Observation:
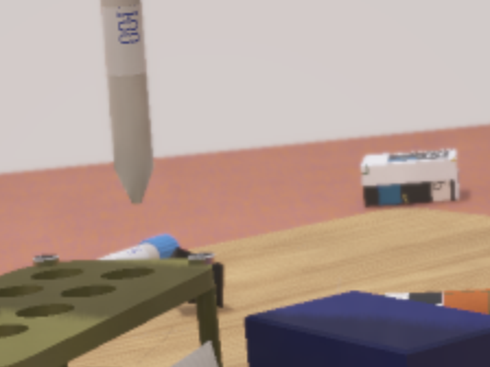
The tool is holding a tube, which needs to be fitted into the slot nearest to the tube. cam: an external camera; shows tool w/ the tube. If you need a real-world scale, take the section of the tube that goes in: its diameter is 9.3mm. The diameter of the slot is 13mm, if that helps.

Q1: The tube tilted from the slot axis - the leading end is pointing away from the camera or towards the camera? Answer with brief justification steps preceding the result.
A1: If it were straight, the tube would be seen about 82° from end-on
It's seen about 75° from end-on
Its tail end leans 82 - 75 = 7° towards the camera, so its leading end points away from the camera
=> Away
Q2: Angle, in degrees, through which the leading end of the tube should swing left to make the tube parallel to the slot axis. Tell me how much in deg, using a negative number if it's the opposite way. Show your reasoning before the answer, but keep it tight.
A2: Leading end at [136, 202]
30 mm back along its center line: [126, 76]
If it were straight, that would be at [123, 74]
The difference has a component of 3.1 px right
At about 4.35 px/mm, that's 3.1 / 4.35 = 0.7 mm
Its tail end leans asin(0.7 / 30) = 1° that way, so its leading end points left
=> -1
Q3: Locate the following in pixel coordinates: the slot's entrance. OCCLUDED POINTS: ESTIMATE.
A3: [127, 273]
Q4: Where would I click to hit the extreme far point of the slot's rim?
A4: [127, 268]
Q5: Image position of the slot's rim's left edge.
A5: [100, 276]
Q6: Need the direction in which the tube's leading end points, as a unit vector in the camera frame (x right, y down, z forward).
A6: [0.06, 0.95, 0.31]
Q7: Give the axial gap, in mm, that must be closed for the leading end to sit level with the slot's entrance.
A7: 16.1 mm
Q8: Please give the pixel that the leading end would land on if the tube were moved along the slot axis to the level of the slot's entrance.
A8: [144, 270]
